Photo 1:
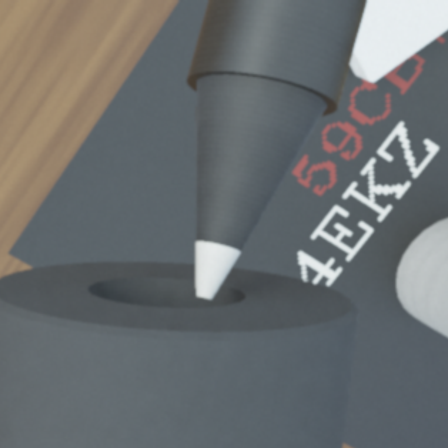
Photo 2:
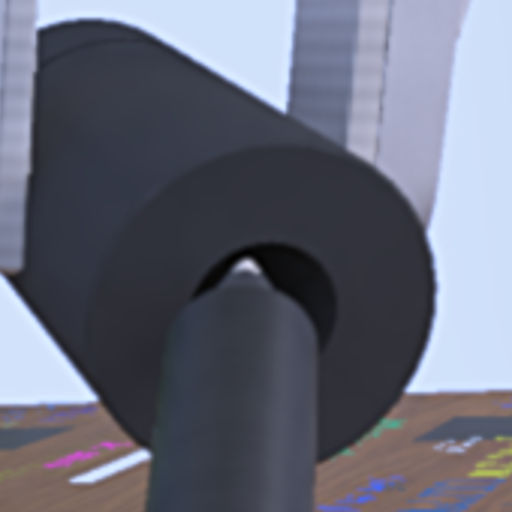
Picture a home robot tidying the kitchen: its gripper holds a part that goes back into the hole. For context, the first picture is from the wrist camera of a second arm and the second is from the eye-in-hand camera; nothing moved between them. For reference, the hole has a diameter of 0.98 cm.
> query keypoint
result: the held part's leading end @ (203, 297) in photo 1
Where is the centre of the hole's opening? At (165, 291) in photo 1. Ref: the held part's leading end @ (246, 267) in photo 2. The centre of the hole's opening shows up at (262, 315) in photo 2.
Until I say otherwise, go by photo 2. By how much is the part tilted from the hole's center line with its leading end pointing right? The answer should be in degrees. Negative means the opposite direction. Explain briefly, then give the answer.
Leading end at (246, 267)
20 mm back along its center line: (236, 407)
If it were straight, that would be at (337, 343)
The difference has a component of 87.4 px left
At about 17.18 px/mm, that's 87.4 / 17.18 = 5.1 mm
Its tail end leans asin(5.1 / 20) = 15° that way, so its leading end points right
So: +15
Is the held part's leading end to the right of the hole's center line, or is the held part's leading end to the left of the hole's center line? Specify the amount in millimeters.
1.5 mm left
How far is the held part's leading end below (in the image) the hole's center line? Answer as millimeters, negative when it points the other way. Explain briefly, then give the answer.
Leading end at (246, 267), hole at (262, 315)
Gap along the axis ≈ 0.3 mm
Pushed straight in, it lands at (245, 266)
Its miss has a component of 49.6 px toward the top of the picture
Scale that way ≈ 15.16 px/mm
Offset = 49.6 / 15.16 = 3.3 mm
So: -3.3
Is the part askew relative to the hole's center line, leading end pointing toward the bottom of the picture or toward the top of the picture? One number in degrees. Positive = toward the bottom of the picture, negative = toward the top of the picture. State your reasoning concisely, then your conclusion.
Leading end at (246, 267)
20 mm back along its center line: (236, 407)
If it were straight, that would be at (337, 343)
The difference has a component of 68.6 px toward the bottom of the picture
At about 16.81 px/mm, that's 68.6 / 16.81 = 4.1 mm
Its tail end leans asin(4.1 / 20) = 12° that way, so its leading end points toward the top of the picture
So: -12
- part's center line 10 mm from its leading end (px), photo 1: (248, 138)
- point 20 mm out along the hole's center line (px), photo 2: (354, 397)
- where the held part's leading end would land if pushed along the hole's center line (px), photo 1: (203, 302)
